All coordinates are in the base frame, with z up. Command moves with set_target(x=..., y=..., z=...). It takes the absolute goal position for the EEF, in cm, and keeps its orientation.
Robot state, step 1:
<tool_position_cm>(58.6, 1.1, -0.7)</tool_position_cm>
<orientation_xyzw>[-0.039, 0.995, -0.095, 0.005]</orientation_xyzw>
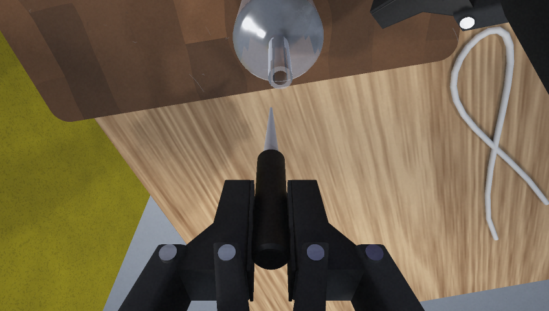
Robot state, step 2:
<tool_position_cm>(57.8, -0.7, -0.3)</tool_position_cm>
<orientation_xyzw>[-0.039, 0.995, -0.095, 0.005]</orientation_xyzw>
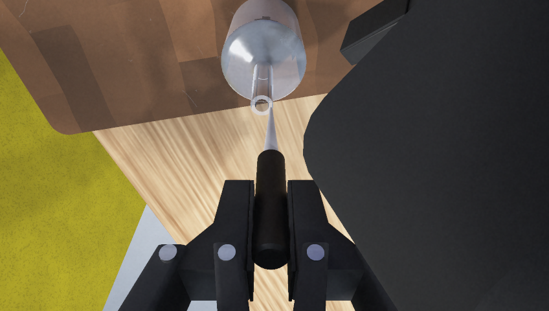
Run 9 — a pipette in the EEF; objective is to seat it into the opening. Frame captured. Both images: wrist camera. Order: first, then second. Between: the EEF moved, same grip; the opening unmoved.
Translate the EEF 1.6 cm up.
set_target(x=57.8, y=-0.7, z=1.3)
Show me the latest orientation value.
[-0.039, 0.995, -0.095, 0.005]
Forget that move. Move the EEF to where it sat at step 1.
set_target(x=58.6, y=1.1, z=-0.7)
